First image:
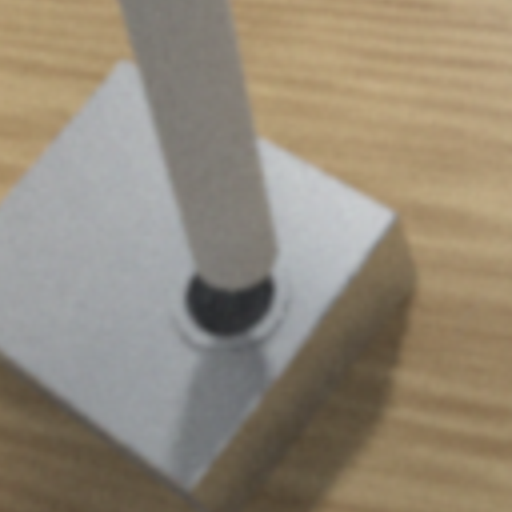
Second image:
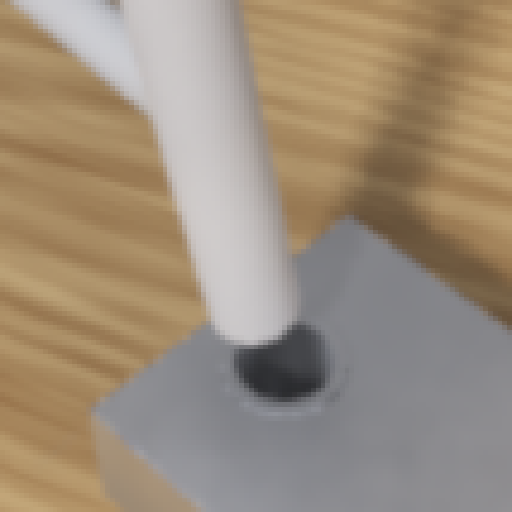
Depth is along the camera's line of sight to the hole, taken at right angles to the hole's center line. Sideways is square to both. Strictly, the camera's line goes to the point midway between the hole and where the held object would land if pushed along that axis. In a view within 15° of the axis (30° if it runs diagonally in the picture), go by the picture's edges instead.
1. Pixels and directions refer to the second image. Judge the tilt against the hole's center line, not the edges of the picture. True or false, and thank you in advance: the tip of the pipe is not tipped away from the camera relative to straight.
False
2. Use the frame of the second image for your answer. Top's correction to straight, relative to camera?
6° away from the camera.
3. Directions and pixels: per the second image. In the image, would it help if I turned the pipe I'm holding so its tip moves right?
No
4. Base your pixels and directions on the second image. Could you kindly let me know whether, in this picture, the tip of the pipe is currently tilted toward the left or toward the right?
The tip is tilted toward the right.
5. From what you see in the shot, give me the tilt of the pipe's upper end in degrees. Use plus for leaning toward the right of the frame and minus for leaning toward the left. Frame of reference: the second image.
-7°
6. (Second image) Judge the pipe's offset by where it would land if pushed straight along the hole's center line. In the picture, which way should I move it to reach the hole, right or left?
right
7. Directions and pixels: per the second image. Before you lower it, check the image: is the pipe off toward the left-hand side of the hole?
Yes
